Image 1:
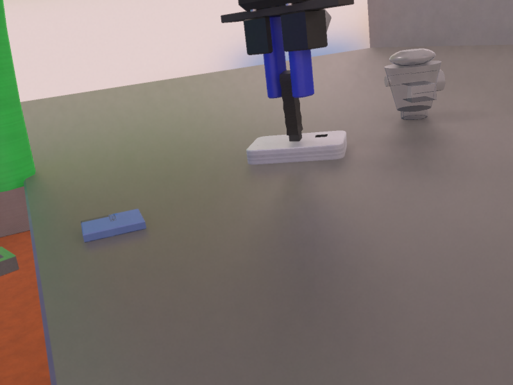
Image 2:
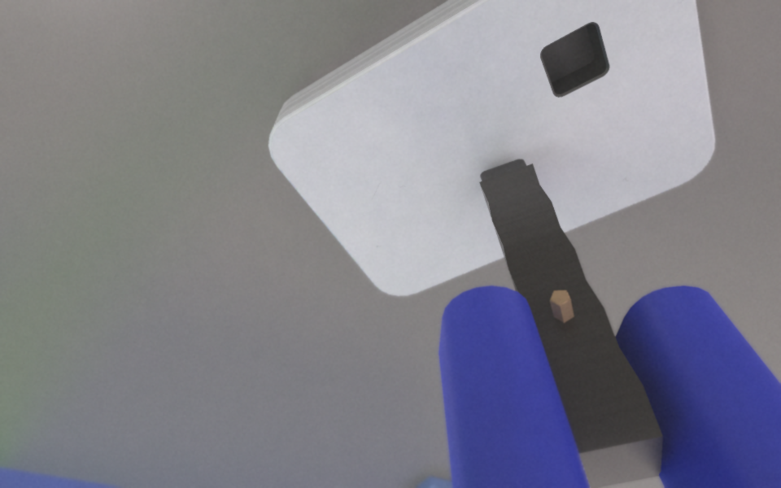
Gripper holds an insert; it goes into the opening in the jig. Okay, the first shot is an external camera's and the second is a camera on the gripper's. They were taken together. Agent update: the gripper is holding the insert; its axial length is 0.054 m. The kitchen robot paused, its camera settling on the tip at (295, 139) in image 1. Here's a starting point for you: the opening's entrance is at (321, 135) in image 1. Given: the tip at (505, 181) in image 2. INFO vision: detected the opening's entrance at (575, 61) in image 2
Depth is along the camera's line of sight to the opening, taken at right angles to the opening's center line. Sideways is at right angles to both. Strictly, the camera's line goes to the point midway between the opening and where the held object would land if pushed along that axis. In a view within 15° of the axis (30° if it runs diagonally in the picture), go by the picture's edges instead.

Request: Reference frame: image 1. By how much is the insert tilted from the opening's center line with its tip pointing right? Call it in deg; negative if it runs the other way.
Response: 1
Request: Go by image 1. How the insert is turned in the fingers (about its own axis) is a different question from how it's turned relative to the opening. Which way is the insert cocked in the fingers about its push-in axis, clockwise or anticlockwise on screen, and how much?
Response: anticlockwise, 22°
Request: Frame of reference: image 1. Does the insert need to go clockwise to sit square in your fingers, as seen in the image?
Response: Yes
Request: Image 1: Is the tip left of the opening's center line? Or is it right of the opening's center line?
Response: left
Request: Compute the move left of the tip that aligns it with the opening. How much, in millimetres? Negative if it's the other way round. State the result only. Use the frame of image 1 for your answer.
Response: -21
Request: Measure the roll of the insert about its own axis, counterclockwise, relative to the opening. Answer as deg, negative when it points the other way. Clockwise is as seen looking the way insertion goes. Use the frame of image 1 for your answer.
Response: -8
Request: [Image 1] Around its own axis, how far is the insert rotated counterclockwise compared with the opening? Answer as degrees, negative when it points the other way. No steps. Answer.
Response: -8
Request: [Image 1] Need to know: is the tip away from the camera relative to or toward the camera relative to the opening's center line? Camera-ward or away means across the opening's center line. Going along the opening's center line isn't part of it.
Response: toward
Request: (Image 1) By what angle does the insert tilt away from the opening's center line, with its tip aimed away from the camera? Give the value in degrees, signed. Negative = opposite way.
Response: 6
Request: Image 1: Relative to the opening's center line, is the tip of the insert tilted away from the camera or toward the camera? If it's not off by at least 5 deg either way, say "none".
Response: away
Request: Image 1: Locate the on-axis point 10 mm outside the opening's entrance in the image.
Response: (320, 123)
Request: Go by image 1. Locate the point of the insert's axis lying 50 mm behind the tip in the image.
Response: (288, 77)
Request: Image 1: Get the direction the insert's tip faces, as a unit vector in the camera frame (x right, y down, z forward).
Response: [0.14, 0.91, 0.39]
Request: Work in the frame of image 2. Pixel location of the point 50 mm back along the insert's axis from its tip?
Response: (605, 428)
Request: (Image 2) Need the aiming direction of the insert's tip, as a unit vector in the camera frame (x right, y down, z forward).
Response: [-0.06, -0.70, 0.72]
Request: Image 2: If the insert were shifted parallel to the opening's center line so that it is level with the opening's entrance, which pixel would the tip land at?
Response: (503, 177)
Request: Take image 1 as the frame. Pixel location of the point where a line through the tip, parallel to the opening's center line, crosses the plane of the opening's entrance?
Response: (296, 141)
